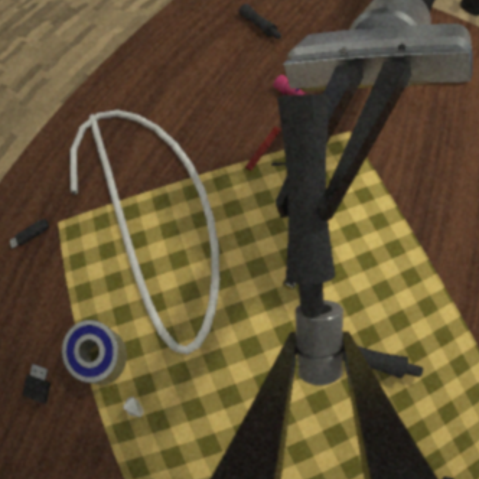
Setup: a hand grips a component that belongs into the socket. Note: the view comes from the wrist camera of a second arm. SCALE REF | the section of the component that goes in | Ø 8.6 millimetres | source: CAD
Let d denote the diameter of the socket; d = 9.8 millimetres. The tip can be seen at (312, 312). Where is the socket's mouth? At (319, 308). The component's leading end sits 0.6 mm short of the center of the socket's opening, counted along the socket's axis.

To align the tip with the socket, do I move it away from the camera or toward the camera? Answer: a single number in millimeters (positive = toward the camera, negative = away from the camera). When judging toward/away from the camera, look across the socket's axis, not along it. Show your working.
Tip at (312, 312), socket at (319, 308)
Gap along the axis ≈ 0.6 mm
Pushed straight in, it lands at (312, 314)
Its miss has a component of 5.3 px toward the camera
Scale that way ≈ 1.17 px/mm
Offset = 5.3 / 1.17 = 4.5 mm
Answer: -4.5
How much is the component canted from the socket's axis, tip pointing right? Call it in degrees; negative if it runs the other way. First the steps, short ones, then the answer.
Tip at (312, 312)
50 mm back along its center line: (306, 172)
If it were straight, that would be at (308, 172)
The difference has a component of 2.7 px left
At about 3.05 px/mm, that's 2.7 / 3.05 = 0.9 mm
Its rear end leans asin(0.9 / 50) = 1° that way, so its tip points right
Answer: 1
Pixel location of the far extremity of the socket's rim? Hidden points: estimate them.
(318, 303)
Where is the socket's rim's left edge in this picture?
(305, 309)
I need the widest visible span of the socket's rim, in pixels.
26 px
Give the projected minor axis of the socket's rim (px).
11 px
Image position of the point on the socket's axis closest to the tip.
(319, 307)
